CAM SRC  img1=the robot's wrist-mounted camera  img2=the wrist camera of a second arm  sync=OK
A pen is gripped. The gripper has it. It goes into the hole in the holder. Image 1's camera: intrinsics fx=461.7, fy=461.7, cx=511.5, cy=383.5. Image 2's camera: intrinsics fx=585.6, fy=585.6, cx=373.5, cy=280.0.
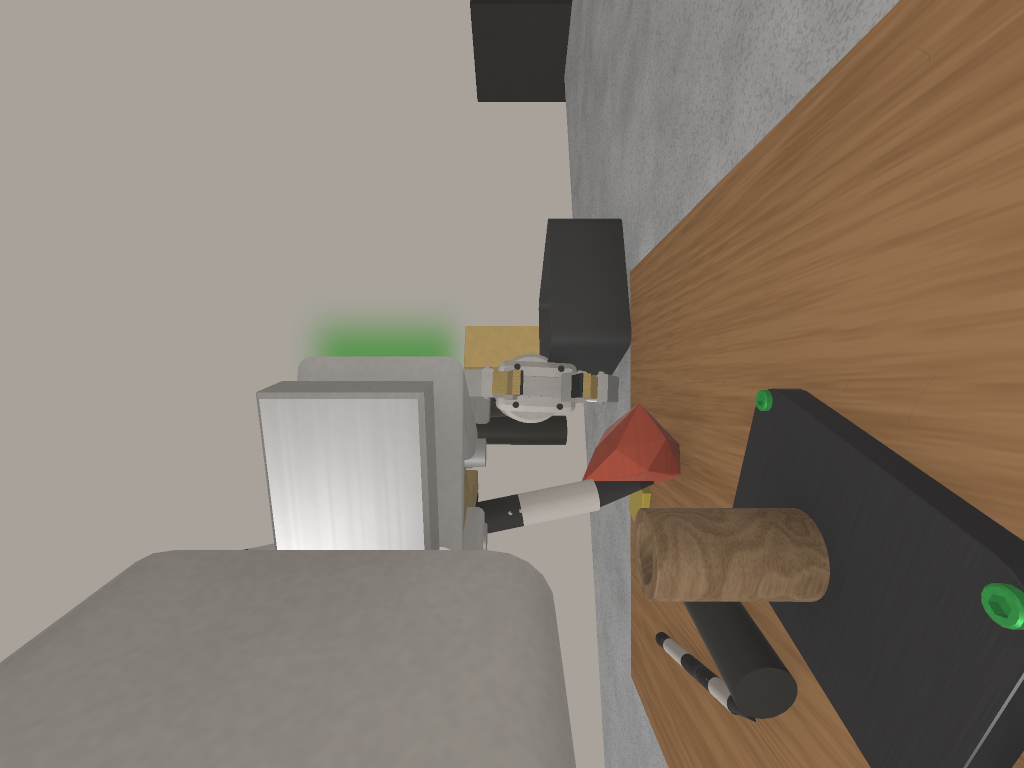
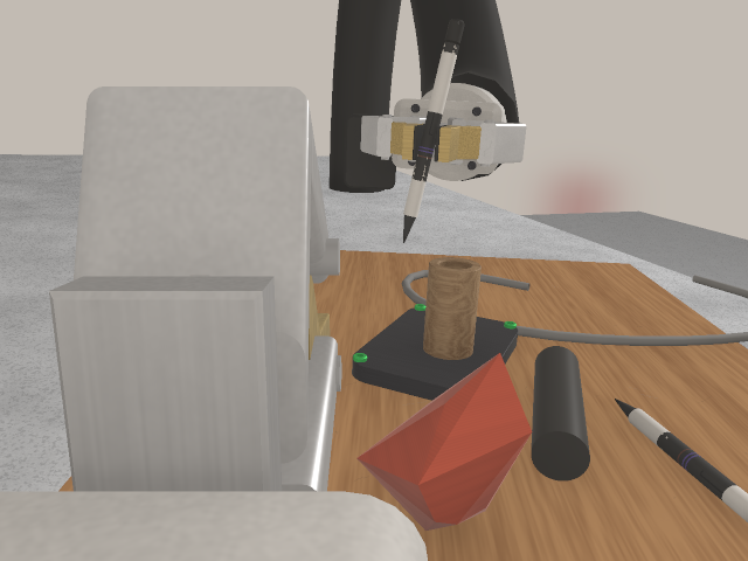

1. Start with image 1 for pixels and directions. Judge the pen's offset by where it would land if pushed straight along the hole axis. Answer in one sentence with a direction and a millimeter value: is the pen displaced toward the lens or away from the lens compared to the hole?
It is displaced 26.6 mm toward the lens.
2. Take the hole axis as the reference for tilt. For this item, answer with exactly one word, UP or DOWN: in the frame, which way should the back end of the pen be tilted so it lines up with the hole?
UP
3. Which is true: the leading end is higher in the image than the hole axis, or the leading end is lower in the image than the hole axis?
higher
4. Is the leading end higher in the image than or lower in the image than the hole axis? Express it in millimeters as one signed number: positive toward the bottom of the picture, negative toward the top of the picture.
-17.0
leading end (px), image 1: (653, 482)
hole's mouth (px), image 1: (643, 553)
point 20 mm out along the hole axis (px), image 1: (571, 552)
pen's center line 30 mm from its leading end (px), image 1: (526, 508)
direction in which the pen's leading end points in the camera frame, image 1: [0.98, -0.18, 0.08]
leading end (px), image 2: (403, 243)
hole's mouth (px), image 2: (455, 264)
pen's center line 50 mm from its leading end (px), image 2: (428, 141)
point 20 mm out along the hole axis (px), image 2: (458, 221)
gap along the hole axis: 3.6 mm
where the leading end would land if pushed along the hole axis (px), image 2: (403, 250)
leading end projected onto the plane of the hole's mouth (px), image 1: (669, 482)
